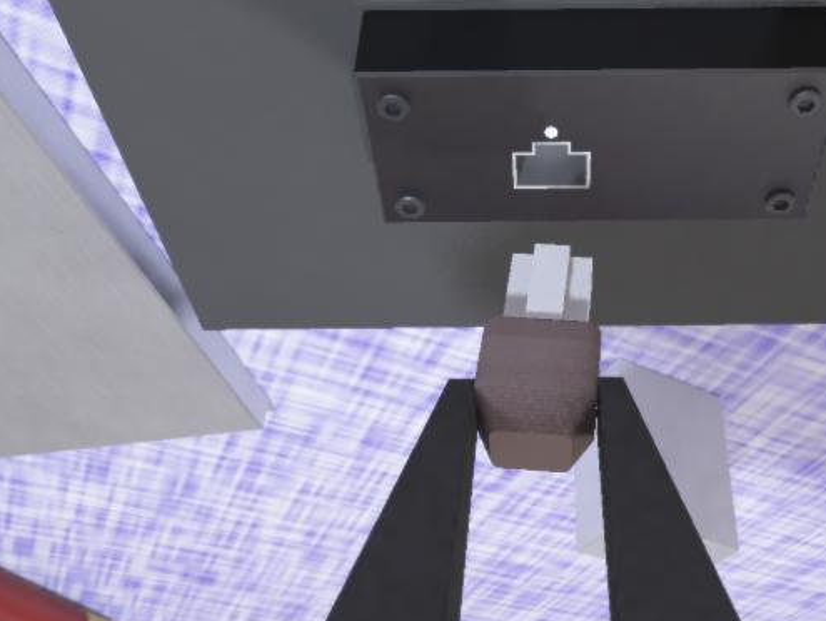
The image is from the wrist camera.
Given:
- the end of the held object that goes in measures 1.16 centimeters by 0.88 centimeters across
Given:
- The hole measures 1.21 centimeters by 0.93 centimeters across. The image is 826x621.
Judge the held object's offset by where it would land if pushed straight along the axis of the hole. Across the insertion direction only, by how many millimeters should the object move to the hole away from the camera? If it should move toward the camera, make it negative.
+7.2 mm
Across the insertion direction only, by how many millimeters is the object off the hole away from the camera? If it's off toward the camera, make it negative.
-7.2 mm
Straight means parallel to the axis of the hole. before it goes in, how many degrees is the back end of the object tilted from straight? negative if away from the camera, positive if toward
+3°
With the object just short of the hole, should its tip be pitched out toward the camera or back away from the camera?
Out toward the camera
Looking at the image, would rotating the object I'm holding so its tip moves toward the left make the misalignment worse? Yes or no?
No
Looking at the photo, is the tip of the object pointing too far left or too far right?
It's pointing too far right.
